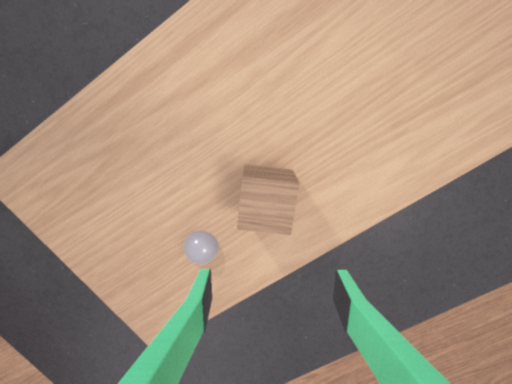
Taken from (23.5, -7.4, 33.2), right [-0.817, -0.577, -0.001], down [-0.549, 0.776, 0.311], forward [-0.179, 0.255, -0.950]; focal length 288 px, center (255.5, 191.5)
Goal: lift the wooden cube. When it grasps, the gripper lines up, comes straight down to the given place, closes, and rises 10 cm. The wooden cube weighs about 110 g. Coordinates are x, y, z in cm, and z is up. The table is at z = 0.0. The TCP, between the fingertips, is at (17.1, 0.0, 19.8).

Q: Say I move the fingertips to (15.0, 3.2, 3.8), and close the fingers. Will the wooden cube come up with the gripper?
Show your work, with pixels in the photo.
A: Open fingertips: (233, 225) and (293, 226)
Their height above the table: 3.8 cm
Way in: clear.
The fingers overlap it by 1.9 cm from their tips.
Width at the pads: 5.7 cm
Once gripped, the pads press on it head-on.
Weight: about 110 g
Center of mass: (266, 197), 2.7 cm horizontally from the middle of where it's gripped
The pads can hold that.
Answer: Yes.
